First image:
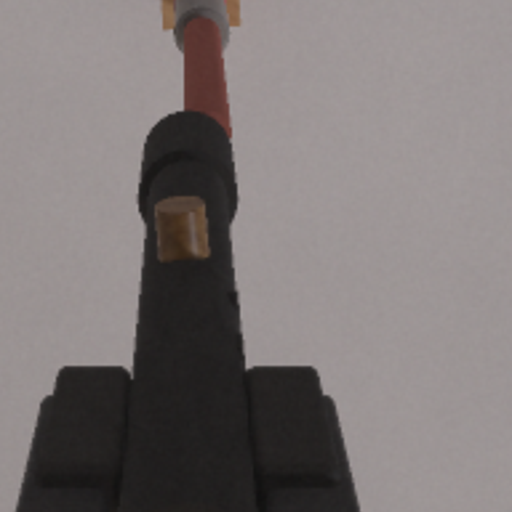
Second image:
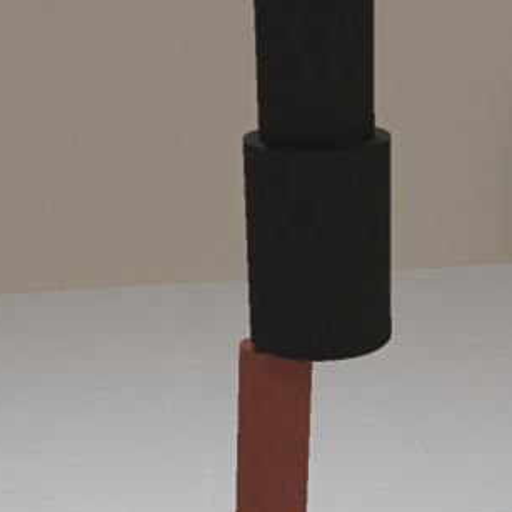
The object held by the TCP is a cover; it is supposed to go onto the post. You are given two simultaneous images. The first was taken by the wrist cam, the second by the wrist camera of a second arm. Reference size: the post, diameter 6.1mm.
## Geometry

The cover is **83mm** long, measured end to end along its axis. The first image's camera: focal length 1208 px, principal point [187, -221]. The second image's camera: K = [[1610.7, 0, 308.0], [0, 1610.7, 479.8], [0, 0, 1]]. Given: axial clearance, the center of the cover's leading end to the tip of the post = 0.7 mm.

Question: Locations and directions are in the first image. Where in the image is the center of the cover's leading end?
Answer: [187, 154]
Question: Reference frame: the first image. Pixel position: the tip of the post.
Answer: [208, 133]
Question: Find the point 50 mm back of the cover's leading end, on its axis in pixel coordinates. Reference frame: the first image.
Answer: [187, 330]
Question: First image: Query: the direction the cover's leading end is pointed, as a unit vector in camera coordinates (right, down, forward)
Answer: [0.00, 0.00, 1.00]
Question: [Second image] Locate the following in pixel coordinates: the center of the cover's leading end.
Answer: [320, 339]
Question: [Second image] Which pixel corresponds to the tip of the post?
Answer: [276, 344]
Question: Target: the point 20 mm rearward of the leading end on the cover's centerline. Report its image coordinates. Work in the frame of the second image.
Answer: [315, 92]
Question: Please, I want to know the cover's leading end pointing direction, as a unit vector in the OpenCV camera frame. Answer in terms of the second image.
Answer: [0.02, 0.92, 0.40]
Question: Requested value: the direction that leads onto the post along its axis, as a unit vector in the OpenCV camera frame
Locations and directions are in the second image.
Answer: [-0.04, 0.94, 0.34]
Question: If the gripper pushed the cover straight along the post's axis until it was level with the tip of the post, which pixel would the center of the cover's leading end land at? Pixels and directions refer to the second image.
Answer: [320, 347]
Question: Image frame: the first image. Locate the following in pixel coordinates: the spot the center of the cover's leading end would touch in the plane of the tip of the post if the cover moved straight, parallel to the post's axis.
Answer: [187, 152]
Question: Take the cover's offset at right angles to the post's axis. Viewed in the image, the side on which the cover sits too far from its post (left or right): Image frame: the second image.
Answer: Right
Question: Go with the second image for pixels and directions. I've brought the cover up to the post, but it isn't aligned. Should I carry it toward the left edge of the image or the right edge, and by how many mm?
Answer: The left edge, 3.7 mm
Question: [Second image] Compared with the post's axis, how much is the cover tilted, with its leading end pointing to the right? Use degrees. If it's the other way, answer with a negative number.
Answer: 3
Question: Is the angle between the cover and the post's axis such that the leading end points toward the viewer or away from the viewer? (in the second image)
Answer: Away
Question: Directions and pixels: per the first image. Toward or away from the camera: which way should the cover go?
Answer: Toward the camera
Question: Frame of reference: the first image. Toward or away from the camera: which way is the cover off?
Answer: Away from the camera
